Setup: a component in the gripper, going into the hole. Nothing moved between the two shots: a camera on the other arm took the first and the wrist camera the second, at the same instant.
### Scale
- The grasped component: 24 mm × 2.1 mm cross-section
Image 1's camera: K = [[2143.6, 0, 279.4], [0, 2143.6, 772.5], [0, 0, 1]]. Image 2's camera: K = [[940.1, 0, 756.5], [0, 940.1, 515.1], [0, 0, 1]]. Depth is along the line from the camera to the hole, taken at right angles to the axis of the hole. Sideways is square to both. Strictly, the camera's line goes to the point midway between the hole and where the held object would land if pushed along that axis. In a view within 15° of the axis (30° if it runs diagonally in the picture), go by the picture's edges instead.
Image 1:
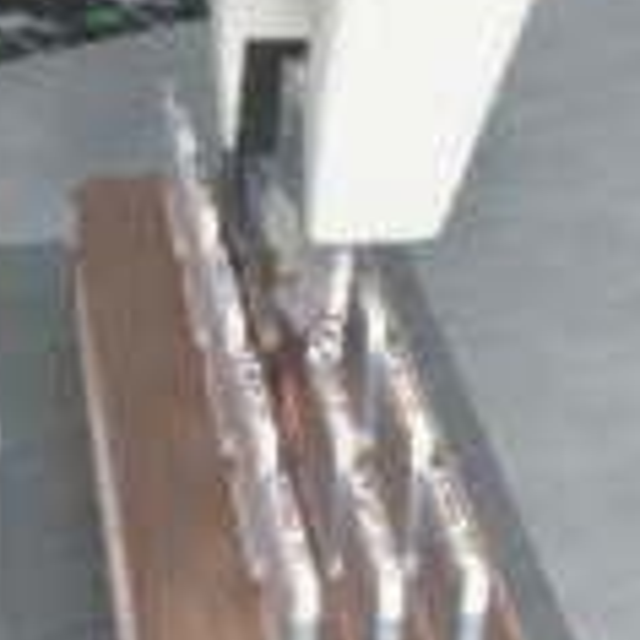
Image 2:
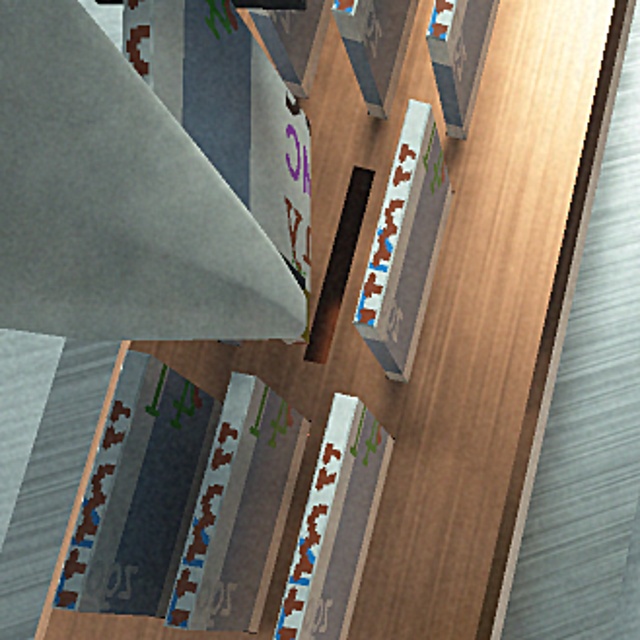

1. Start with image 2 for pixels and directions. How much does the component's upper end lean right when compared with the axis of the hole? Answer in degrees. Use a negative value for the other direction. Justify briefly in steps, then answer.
Leading end at (300, 232)
30 mm back along its center line: (151, 59)
If it were straight, that would be at (188, 59)
The difference has a component of 32.4 px left
At about 14.52 px/mm, that's 32.4 / 14.52 = 2.2 mm
Its upper end leans asin(2.2 / 30) = 4° that way, so its leading end points right
Answer: -4
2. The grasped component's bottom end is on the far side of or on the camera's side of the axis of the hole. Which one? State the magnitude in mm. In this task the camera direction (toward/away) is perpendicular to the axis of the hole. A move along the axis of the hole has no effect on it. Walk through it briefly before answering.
Image 2: leading end at (300, 232), hole at (340, 263)
Image 1: leading end at (297, 322), hole at (288, 408)
Let g be the gap along the axis, d the offset away from image 2's camera, and s the offset to the right in image 2
s ≈ -1.9 mm
In image 2 it looks 4.3 mm out along the axis: 0.41 g + 0.91 d + 0.02 s = 4.3
In image 1 it looks 11.5 mm out along the axis: 0.88 g - 0.29 d - 0.37 s = 11.5
Solving: g = 12.1 mm, d = -0.7 mm
Answer: Camera's side, 0.7 mm
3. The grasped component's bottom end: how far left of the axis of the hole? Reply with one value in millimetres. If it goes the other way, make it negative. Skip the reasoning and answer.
1.9
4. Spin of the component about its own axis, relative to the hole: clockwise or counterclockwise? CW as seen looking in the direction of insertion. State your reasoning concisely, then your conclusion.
Across its leading end, its midline runs from (289, 232) to (310, 232)
Matched to the hole, that would run from (289, 230) to (310, 235)
So it's rolled about 13° counterclockwise
Answer: Counterclockwise
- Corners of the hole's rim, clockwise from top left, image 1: (268, 367), (285, 366), (310, 451), (292, 452)
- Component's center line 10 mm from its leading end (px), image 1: (306, 253)
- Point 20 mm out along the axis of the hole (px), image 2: (292, 183)
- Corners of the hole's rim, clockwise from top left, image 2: (353, 165), (375, 171), (325, 365), (303, 360)
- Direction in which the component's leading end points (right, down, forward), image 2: [-0.12, 0.12, 0.99]
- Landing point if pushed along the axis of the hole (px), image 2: (327, 276)
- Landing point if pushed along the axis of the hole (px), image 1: (293, 401)
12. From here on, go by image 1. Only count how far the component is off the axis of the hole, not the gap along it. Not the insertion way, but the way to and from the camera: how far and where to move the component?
1.9 mm closer to the camera
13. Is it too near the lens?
No
